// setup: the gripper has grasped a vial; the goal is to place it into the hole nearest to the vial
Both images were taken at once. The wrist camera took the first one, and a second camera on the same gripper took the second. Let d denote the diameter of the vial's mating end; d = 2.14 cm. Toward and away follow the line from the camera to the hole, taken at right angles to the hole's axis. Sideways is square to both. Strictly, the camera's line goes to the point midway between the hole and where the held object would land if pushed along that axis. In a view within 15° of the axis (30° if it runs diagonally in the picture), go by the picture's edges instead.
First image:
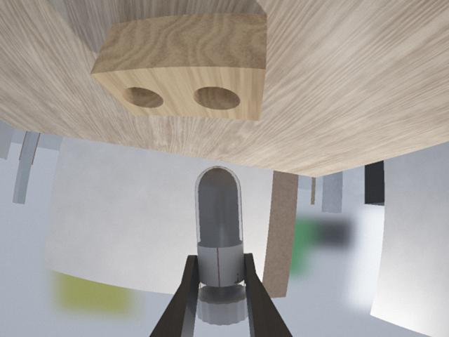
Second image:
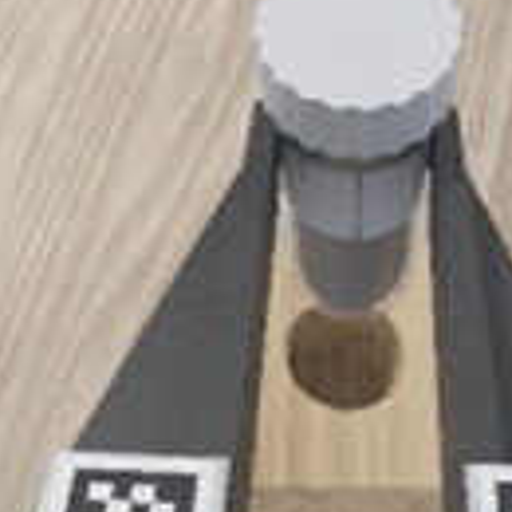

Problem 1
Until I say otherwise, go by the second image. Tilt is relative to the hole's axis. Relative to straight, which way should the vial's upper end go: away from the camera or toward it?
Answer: Its upper end should go toward the camera.

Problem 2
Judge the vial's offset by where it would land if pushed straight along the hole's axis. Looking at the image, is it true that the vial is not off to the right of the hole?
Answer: Yes

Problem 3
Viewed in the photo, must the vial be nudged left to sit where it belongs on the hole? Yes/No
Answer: No

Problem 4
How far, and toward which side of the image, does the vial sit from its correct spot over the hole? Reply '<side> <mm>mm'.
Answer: left 4.2mm

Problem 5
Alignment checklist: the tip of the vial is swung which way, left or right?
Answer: right
